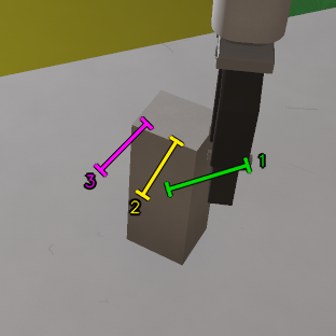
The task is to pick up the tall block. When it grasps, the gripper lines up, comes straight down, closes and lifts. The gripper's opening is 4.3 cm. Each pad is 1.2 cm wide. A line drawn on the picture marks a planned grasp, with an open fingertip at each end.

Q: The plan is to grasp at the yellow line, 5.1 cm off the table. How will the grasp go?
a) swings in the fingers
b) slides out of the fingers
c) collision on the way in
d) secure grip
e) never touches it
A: d
